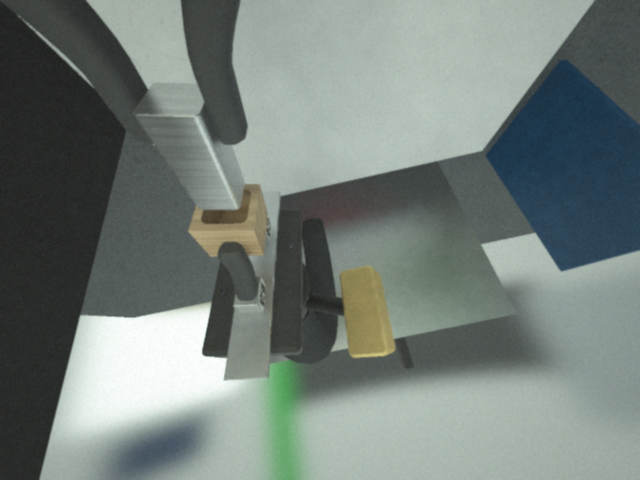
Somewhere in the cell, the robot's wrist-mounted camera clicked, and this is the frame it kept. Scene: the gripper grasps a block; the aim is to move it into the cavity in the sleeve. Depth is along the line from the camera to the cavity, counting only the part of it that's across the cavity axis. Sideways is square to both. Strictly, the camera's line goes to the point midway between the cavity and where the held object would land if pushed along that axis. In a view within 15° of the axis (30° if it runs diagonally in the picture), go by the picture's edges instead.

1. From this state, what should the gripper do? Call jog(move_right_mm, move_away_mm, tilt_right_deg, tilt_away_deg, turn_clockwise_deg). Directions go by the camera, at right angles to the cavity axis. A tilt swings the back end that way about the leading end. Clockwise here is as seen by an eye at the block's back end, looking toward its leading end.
jog(-0.5, 0.4, 0, 0, 0)

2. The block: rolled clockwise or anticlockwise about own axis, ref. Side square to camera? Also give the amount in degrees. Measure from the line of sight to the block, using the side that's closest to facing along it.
clockwise, 28.4°
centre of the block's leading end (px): (222, 194)
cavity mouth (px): (226, 205)
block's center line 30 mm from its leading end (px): (187, 122)
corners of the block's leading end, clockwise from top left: (206, 179), (245, 180), (240, 209), (197, 210)
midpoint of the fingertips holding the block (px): (195, 136)
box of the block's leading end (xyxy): [197, 179, 245, 210]
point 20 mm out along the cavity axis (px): (208, 169)
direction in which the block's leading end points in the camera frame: [-0.05, 0.51, 0.86]
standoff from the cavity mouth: 7.5 mm
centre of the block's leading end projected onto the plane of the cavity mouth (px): (228, 206)
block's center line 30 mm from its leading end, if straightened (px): (187, 122)
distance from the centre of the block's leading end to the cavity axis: 0.7 mm
